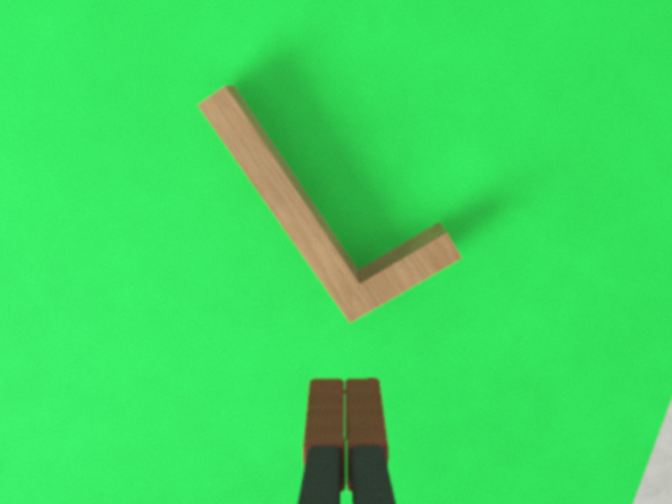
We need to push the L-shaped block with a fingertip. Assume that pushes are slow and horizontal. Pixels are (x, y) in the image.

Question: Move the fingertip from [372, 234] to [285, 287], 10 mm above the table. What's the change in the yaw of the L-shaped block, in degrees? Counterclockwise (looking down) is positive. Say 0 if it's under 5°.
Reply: -30
